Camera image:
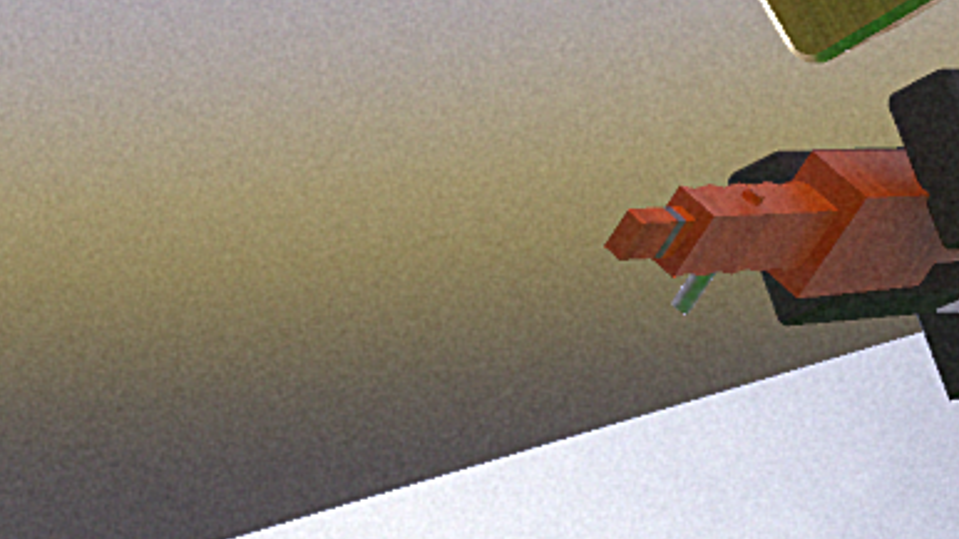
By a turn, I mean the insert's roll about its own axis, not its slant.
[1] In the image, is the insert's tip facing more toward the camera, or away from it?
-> toward
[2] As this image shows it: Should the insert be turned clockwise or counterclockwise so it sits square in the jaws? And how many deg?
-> clockwise, 29°
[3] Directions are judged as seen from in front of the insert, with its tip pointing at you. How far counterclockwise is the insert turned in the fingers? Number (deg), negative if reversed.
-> +29
